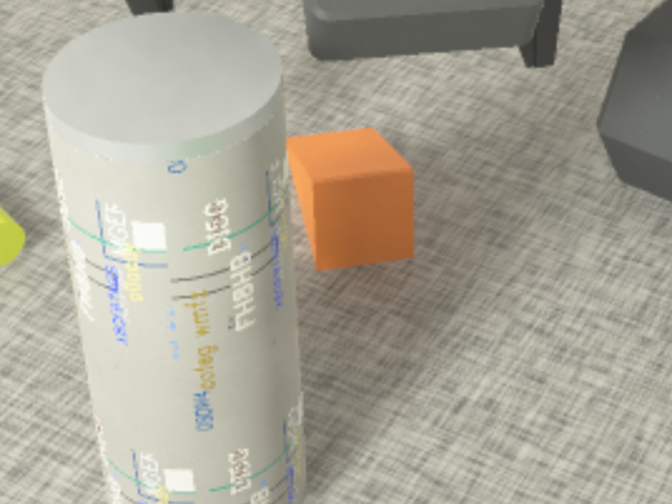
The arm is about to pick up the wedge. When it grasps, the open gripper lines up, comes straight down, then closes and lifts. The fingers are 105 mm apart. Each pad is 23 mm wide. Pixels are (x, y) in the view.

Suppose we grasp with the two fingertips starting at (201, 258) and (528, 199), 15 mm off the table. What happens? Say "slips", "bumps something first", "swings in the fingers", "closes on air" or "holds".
holds
